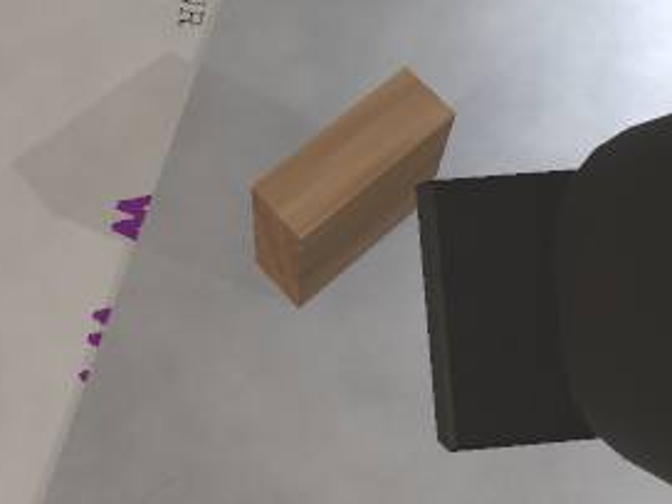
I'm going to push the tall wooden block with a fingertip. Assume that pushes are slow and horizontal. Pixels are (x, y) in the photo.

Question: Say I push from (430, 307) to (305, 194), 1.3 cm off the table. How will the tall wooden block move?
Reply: It slides, and turns clockwise by about 40° (seen from above).
